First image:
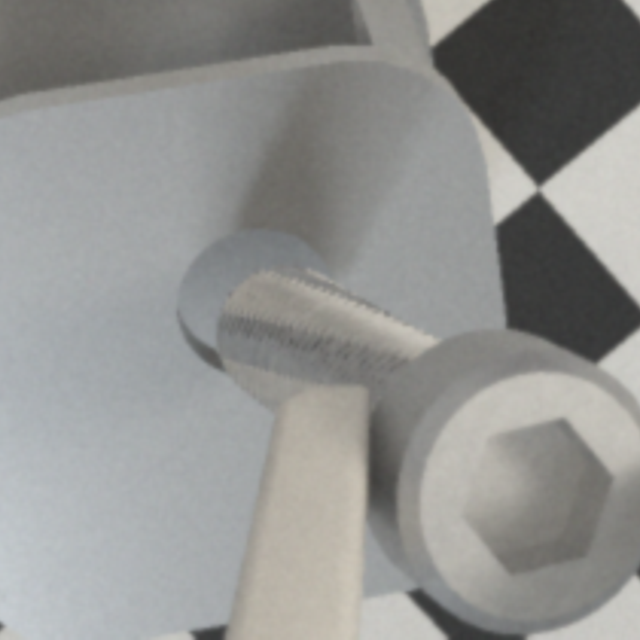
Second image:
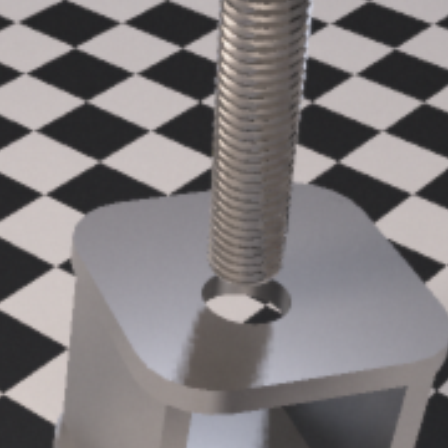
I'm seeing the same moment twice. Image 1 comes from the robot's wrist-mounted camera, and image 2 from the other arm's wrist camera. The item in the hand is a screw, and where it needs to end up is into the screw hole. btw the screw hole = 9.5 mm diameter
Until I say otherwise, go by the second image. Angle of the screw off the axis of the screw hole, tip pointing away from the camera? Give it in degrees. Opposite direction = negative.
16
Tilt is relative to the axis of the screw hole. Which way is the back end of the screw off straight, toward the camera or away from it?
Toward the camera, by 16°.
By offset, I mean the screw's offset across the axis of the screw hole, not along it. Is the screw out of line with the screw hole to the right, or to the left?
left
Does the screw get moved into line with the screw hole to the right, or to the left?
right
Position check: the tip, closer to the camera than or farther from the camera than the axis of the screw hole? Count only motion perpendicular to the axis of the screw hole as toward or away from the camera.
Closer
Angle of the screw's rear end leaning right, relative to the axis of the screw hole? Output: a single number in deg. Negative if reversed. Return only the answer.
-4
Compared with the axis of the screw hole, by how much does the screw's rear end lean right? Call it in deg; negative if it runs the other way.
-4
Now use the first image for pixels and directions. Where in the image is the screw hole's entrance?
(256, 303)
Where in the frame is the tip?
(279, 331)
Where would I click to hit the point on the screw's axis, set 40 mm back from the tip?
(485, 462)
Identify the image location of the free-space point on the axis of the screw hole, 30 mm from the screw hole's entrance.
(299, 534)
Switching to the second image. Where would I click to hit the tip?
(245, 259)
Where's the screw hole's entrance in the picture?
(246, 297)
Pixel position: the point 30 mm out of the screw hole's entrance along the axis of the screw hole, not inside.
(294, 36)
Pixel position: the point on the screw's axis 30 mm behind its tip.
(263, 37)
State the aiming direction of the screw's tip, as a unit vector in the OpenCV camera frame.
[0.10, 0.56, 0.82]
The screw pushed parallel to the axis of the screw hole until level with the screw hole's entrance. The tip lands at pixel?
(238, 299)
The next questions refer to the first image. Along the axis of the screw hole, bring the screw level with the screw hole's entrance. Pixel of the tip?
(272, 296)
